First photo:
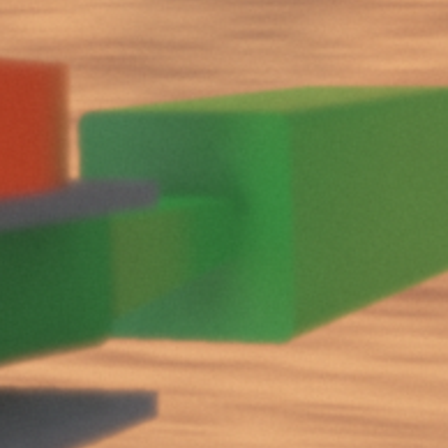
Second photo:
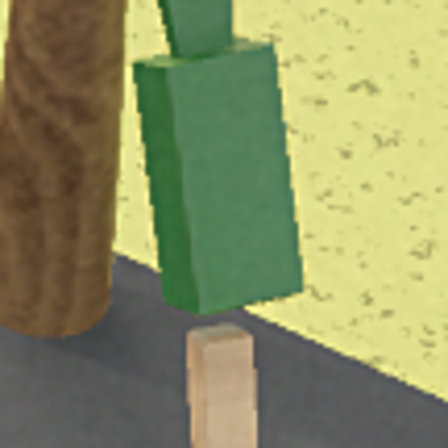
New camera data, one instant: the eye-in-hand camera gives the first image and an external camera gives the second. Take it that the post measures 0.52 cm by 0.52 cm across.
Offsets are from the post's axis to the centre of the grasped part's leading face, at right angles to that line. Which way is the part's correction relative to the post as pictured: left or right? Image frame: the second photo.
Left
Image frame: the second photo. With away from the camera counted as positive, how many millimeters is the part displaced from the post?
-0.8 mm
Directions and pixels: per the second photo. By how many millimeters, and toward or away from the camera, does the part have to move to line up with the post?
0.8 mm away from the camera.
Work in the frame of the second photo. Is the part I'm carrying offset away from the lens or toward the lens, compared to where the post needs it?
It's offset toward the lens.
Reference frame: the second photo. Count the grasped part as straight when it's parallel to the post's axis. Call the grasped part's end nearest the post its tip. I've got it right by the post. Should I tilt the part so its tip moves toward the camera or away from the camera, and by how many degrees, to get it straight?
Tip away from the camera, 1.9°
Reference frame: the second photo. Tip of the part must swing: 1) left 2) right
1
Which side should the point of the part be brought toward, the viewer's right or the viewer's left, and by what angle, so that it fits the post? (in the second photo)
The viewer's left, 4.3°
